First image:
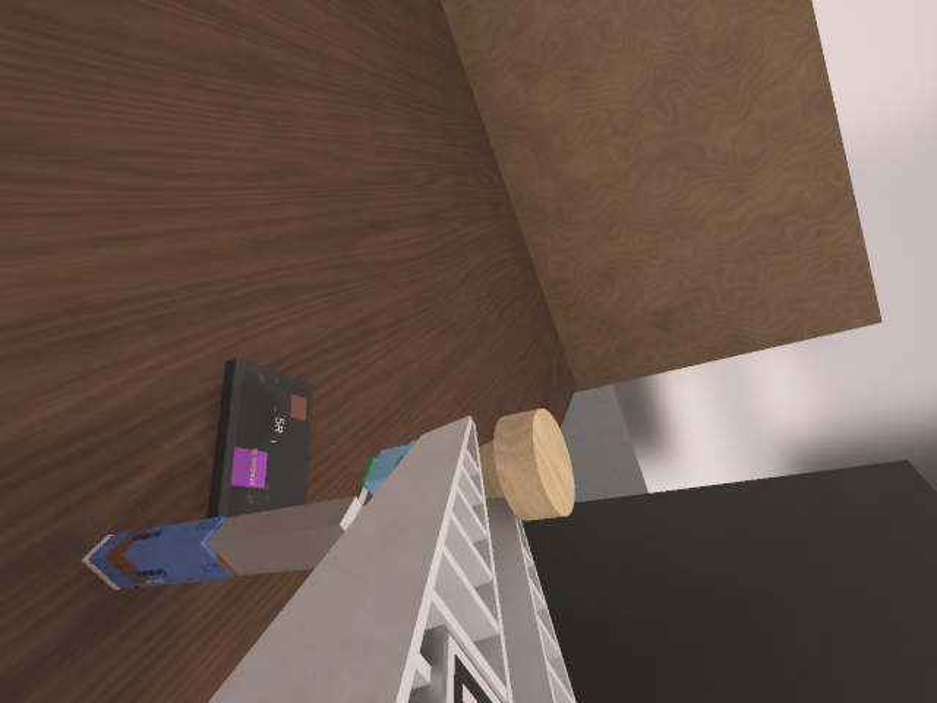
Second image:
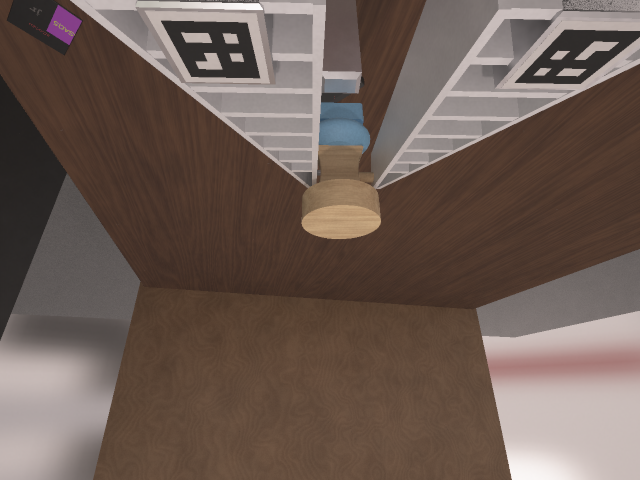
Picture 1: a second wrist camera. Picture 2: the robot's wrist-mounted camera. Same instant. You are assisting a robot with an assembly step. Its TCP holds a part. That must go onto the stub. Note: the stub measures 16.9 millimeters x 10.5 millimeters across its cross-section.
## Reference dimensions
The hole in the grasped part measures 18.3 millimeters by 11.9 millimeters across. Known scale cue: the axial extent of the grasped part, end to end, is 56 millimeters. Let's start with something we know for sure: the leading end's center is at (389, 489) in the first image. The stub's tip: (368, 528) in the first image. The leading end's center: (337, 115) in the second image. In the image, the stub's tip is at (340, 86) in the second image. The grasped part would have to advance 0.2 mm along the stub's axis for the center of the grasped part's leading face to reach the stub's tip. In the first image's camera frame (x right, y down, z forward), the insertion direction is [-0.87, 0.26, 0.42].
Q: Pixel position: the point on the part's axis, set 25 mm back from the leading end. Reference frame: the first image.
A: (456, 477)
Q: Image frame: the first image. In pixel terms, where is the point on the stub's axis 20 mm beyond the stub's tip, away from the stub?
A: (424, 521)
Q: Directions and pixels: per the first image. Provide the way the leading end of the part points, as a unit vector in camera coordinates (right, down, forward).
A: [-0.87, 0.26, 0.42]
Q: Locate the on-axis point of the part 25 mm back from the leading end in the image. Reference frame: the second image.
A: (338, 158)
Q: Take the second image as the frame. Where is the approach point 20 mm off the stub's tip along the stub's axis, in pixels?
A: (341, 122)
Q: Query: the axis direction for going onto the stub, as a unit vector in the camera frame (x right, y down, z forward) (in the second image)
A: [0.00, -0.90, 0.43]
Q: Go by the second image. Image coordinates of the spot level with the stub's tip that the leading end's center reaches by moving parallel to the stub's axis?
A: (337, 115)
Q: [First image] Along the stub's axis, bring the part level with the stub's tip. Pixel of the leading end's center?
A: (388, 489)
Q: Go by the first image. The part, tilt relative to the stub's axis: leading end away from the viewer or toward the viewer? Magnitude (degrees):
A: 0°
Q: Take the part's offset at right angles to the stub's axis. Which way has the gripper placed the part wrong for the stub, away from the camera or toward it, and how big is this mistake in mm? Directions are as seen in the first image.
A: Away from the camera, 11.5 mm.
